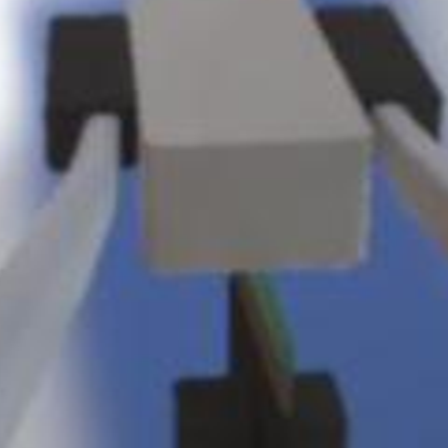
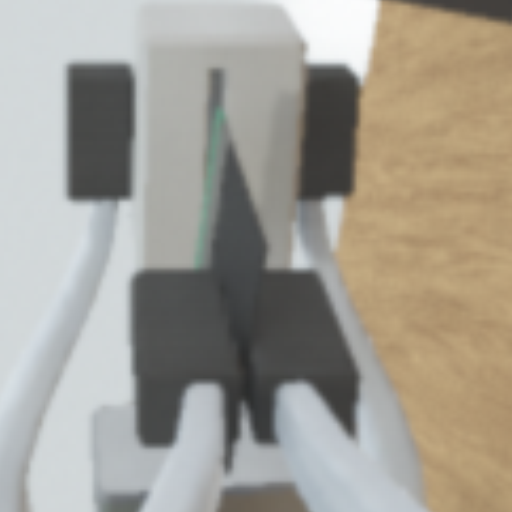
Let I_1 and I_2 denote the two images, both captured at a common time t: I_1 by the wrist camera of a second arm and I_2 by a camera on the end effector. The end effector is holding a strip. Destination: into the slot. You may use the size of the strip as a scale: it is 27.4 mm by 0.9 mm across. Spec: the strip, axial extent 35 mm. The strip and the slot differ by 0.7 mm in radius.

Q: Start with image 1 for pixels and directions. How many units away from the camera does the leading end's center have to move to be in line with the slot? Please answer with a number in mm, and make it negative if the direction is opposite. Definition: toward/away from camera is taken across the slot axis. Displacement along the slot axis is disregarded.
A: -0.7

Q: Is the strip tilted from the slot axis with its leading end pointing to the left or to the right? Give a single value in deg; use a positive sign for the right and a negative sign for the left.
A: 0

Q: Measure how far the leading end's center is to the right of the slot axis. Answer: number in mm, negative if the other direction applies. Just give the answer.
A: +2.6

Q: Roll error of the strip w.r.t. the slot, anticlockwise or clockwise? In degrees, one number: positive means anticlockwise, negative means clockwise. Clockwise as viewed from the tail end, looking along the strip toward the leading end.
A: -5

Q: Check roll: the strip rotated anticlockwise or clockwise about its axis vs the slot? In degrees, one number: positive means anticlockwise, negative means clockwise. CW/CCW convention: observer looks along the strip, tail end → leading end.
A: -5

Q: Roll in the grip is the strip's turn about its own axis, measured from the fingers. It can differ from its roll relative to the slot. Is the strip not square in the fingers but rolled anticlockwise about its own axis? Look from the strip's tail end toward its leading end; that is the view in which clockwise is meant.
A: No
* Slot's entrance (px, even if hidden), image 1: (237, 170)
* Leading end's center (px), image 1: (257, 260)
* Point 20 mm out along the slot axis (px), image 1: (235, 306)
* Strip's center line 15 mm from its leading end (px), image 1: (255, 358)
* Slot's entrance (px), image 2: (213, 164)
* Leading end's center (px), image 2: (206, 206)
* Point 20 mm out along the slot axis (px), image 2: (233, 232)
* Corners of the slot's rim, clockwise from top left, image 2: (209, 69), (226, 69), (217, 253), (201, 253)
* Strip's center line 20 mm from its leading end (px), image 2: (226, 288)
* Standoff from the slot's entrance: 13.4 mm
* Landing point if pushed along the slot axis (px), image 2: (195, 162)
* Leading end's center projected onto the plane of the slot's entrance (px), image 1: (259, 168)

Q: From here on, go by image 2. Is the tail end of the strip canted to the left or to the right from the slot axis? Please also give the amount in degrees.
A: 0°
